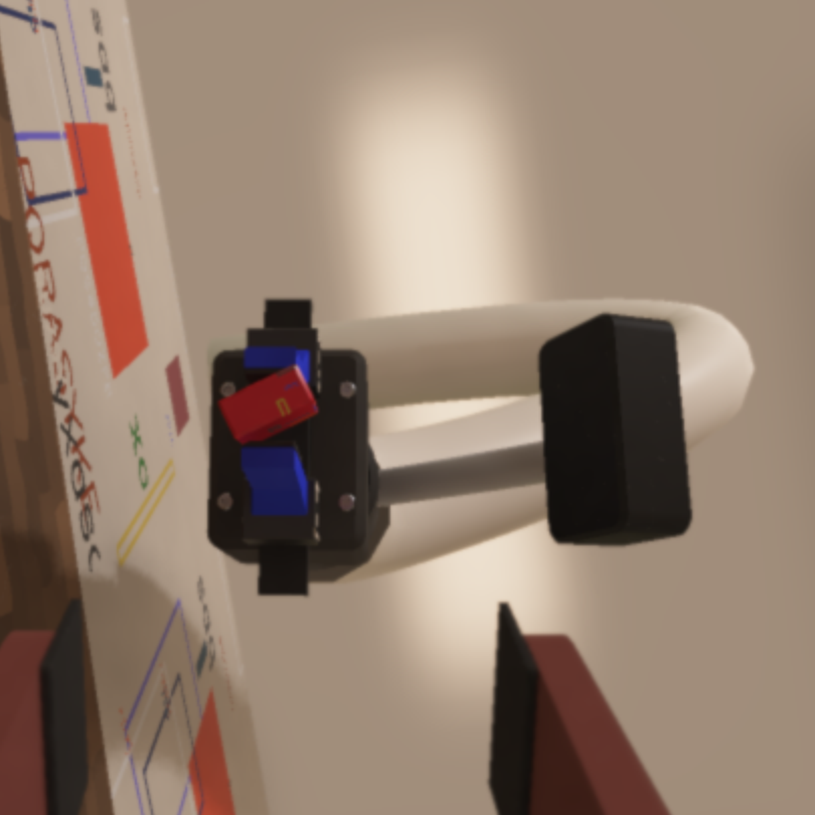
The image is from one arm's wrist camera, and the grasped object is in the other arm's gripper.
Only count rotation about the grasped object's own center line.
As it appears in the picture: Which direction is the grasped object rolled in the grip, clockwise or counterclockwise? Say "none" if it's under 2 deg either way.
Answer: counterclockwise
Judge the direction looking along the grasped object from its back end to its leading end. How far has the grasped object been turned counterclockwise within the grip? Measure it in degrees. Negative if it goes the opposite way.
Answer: -27
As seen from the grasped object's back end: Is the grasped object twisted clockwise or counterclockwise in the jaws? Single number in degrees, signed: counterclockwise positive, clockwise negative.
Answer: -27
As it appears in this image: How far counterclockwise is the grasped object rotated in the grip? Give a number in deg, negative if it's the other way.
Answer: 27
